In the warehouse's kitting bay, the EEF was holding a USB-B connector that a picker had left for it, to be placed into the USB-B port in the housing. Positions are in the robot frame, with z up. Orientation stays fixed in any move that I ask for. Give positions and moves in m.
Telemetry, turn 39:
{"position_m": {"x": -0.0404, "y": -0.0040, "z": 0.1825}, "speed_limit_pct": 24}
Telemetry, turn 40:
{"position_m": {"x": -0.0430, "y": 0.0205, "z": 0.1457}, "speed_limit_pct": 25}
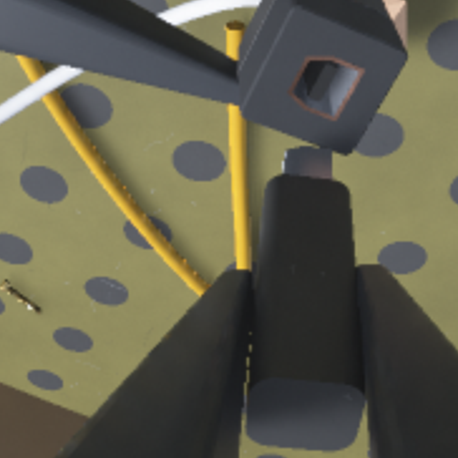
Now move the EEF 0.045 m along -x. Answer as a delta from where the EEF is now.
{"x": -0.0450, "y": 0.0000, "z": 0.0000}
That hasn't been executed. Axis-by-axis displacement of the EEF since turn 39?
{"x": -0.0026, "y": 0.0245, "z": -0.0368}
